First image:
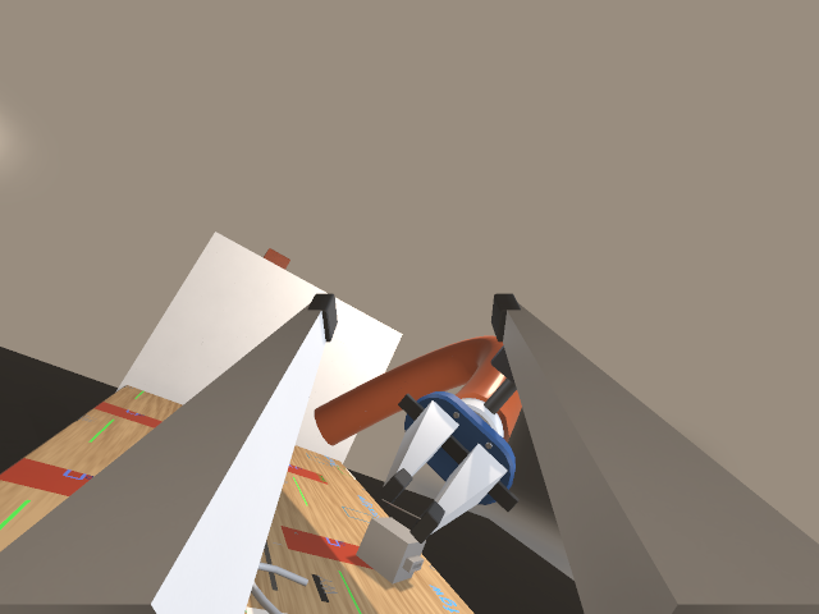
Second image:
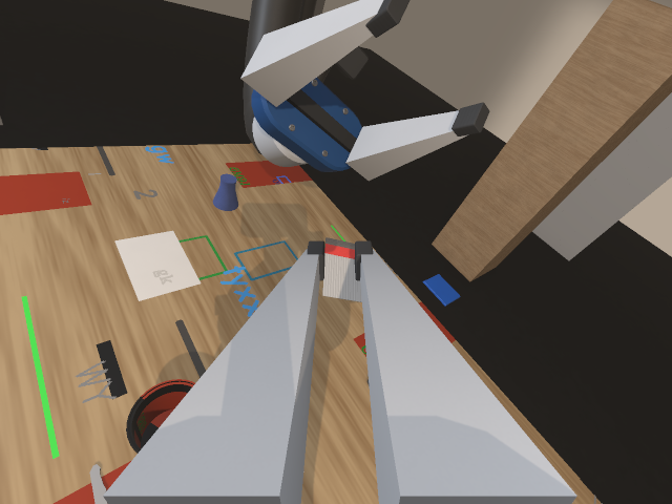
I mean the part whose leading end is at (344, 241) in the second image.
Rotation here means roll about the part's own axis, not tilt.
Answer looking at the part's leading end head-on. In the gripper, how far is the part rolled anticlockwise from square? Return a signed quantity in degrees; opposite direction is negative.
19.4
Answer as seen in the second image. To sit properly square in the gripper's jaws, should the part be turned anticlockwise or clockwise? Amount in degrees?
anticlockwise, 19.4 degrees
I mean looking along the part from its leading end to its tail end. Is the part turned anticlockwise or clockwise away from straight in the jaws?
anticlockwise
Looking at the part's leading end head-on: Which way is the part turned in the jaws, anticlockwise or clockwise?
anticlockwise
